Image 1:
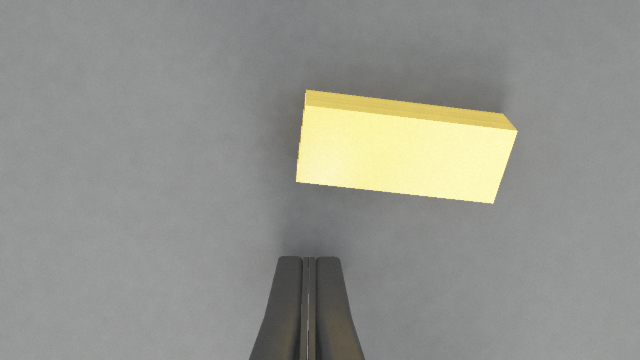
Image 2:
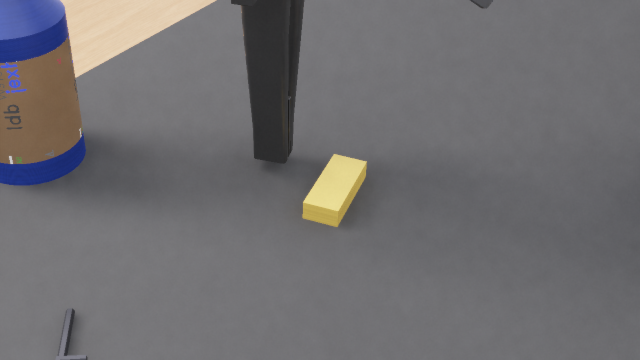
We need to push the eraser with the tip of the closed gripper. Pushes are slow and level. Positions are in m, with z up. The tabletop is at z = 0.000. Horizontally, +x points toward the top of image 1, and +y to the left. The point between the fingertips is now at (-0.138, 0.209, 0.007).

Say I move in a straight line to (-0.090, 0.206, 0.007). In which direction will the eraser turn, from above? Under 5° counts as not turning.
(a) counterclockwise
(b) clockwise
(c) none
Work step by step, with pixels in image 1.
The push goes from (308, 283) to (322, 129).
In image 1, it goes mostly up.
The center of mass is at (400, 147).
The push's line passes left of the center of mass.
Pushing up, left of the center of mass, turns it clockwise.
Answer: b
